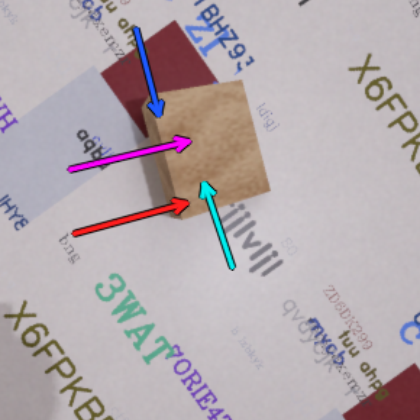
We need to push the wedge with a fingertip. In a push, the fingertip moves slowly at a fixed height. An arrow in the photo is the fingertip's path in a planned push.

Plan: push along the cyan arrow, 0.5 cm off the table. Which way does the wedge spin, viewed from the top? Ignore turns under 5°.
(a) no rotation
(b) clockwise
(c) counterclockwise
a
